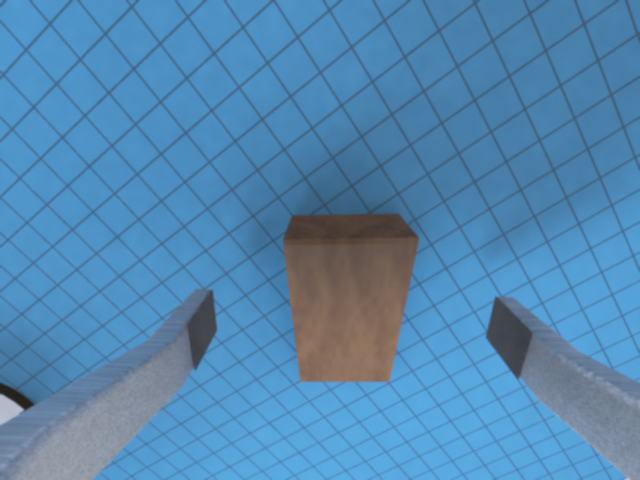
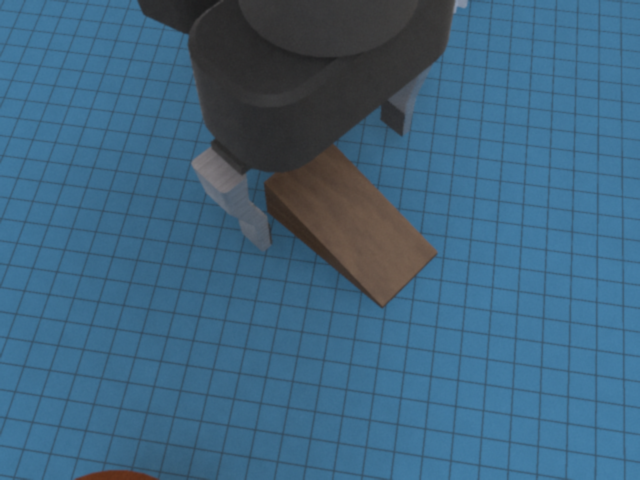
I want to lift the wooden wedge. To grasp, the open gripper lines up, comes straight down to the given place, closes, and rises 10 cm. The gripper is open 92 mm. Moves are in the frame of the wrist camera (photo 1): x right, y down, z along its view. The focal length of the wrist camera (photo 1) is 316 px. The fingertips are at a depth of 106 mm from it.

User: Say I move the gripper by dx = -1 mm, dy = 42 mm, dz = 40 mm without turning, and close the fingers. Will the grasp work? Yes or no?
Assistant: No
